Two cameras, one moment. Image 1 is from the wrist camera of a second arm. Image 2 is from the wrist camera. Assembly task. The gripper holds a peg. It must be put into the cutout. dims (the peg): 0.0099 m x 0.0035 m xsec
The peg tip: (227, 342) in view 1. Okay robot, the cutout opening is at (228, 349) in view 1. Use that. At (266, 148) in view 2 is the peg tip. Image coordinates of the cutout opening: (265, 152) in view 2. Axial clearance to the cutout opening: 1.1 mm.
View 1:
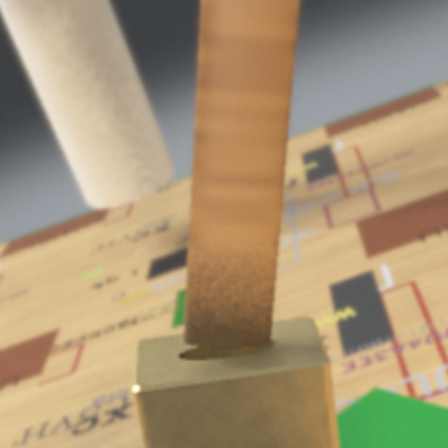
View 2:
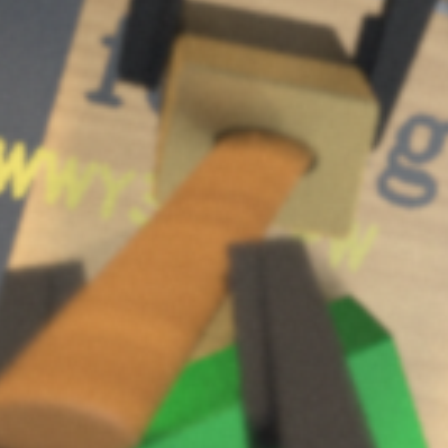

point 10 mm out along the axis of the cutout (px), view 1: (216, 264)
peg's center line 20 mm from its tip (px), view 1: (239, 162)
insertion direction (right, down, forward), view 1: [0.10, 0.92, 0.39]
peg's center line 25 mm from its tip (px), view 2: (225, 203)
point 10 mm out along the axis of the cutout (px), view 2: (269, 175)
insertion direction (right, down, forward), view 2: [-0.03, -0.03, 1.00]
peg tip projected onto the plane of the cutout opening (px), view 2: (266, 146)
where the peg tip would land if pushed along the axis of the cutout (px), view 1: (228, 351)
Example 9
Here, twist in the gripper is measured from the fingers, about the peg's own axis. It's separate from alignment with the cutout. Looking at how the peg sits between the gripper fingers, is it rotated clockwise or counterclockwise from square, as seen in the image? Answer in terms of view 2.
Clockwise
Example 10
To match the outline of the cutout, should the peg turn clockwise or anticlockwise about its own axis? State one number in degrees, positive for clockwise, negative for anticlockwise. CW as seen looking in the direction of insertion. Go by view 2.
8
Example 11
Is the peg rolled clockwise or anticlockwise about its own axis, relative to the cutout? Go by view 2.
anticlockwise
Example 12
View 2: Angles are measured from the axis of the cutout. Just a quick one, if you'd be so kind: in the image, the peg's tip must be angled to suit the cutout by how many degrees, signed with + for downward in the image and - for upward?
-2°
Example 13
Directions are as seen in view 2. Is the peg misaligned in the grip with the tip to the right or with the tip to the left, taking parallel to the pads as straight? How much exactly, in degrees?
11° right
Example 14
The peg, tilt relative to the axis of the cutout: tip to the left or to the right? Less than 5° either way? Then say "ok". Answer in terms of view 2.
right
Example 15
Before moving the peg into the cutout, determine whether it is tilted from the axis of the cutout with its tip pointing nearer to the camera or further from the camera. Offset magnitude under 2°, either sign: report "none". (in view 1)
none
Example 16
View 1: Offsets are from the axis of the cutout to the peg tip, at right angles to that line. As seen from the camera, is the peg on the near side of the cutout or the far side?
near
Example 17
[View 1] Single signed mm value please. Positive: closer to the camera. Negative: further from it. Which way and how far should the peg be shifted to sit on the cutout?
-1
